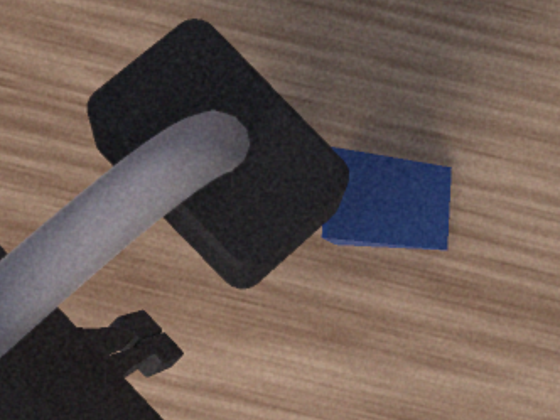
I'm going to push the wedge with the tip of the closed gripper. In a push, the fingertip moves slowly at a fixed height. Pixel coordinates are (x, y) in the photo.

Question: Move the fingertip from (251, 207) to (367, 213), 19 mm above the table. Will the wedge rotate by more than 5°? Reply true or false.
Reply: true
